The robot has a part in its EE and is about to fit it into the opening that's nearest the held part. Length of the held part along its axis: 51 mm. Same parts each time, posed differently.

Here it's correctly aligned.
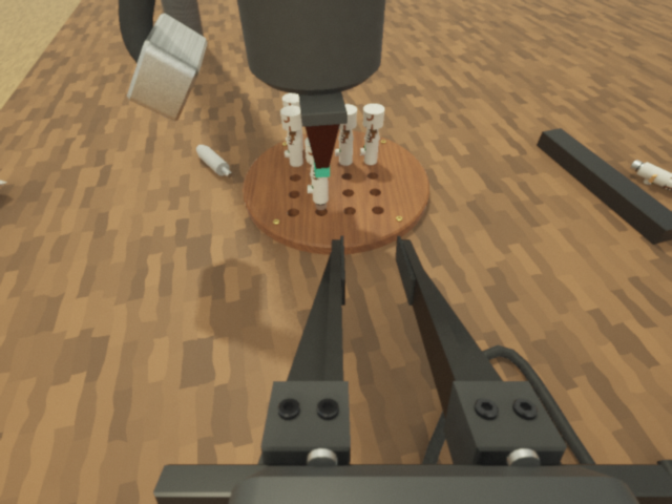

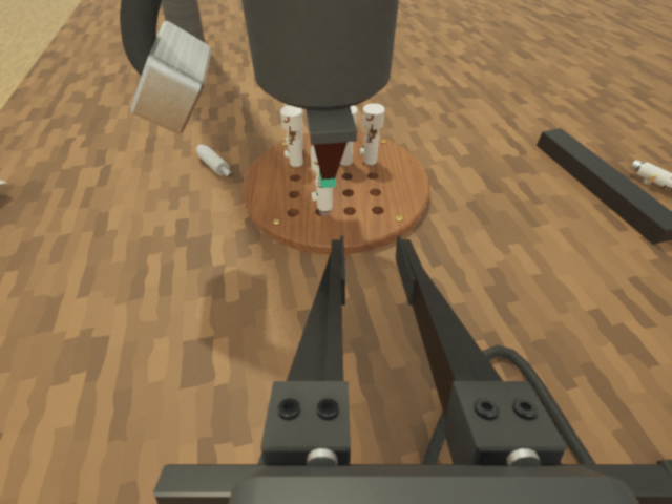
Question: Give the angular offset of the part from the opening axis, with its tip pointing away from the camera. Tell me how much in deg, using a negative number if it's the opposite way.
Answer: 3
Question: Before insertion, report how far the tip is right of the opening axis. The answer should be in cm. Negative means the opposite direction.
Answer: 0.3
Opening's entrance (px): (321, 211)
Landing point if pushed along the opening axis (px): (325, 216)
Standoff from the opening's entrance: 0.4 cm

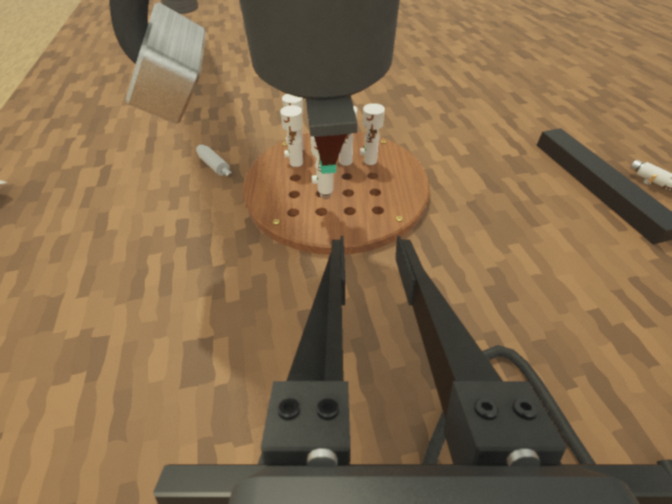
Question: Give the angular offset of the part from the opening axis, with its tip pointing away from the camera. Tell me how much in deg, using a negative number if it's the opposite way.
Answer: 8
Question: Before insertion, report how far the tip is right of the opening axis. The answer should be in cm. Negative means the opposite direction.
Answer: 0.4
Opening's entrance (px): (321, 211)
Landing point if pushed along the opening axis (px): (326, 208)
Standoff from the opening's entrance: 1.2 cm

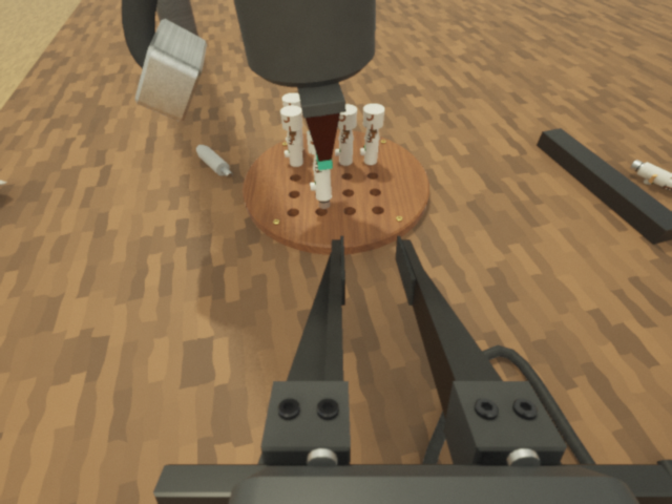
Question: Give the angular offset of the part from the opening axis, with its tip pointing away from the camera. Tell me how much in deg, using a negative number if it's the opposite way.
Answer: -14
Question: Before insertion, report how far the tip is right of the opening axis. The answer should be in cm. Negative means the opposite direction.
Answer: 0.2
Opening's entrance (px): (321, 211)
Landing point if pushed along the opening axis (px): (324, 212)
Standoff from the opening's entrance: 0.6 cm

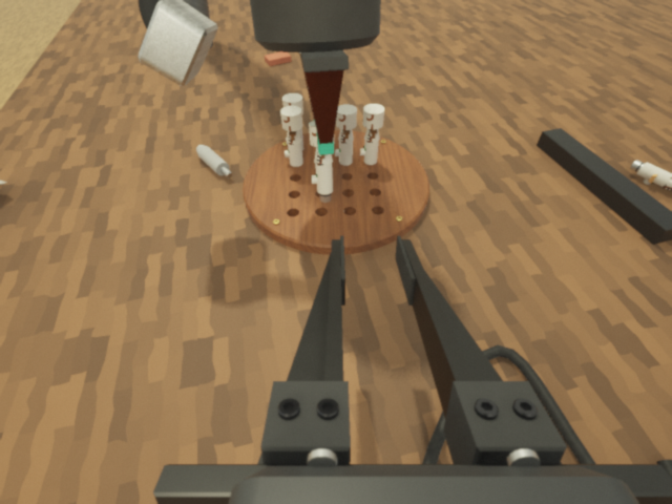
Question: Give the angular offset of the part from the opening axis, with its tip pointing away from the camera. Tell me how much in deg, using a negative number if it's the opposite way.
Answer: -14
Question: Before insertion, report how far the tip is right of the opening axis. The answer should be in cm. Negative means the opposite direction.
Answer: 0.3
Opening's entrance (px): (321, 211)
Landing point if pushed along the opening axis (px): (326, 212)
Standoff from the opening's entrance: 1.2 cm

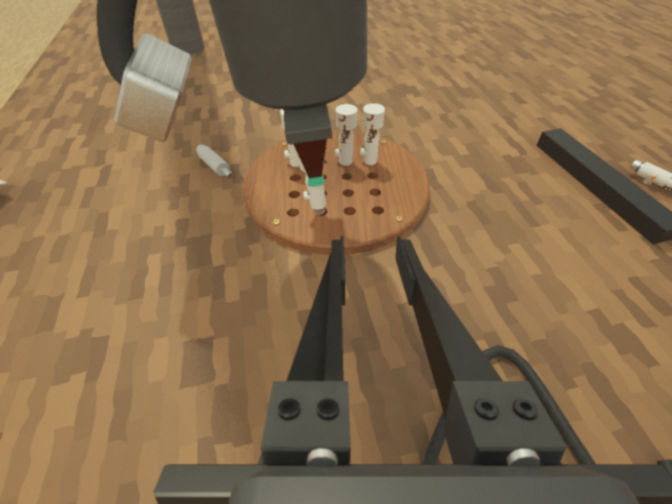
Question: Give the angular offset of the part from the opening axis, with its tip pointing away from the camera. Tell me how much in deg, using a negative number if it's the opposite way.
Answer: 2
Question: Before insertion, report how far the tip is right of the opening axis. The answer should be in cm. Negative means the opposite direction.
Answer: -0.2
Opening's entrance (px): (321, 211)
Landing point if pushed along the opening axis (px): (319, 214)
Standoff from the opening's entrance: 0.3 cm

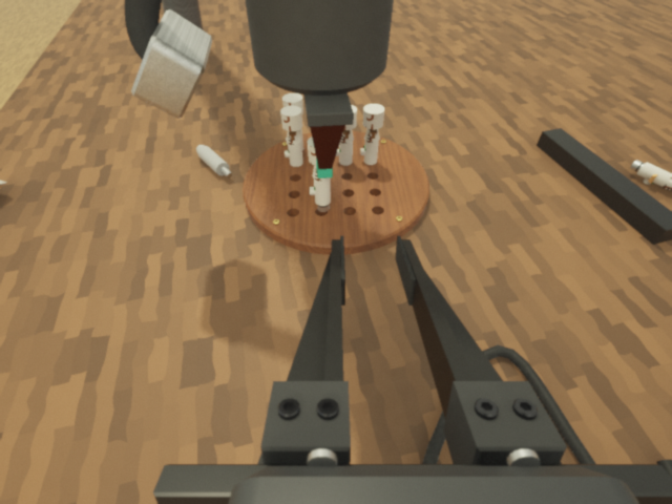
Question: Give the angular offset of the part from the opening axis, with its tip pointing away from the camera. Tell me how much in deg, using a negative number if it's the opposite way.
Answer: -2
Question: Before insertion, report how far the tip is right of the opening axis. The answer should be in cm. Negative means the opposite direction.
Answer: 0.1
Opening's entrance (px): (321, 211)
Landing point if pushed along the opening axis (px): (323, 213)
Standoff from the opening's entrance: 0.5 cm

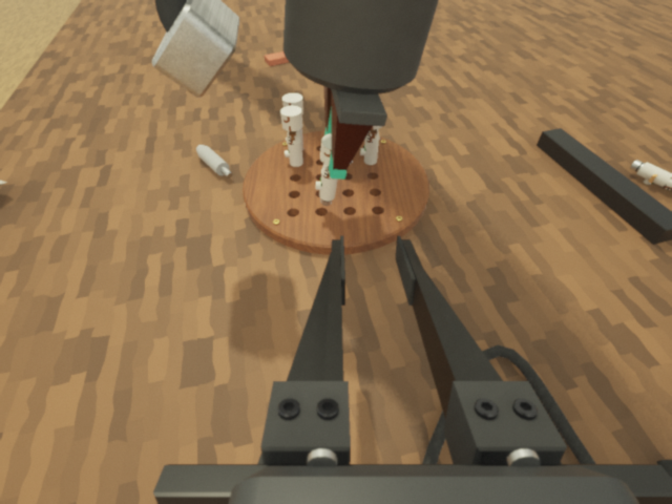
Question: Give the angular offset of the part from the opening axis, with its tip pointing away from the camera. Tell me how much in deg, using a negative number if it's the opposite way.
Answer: 7
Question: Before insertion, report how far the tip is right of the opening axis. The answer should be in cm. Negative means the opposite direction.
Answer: 0.4
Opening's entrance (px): (321, 211)
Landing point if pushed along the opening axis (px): (326, 211)
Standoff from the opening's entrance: 0.8 cm
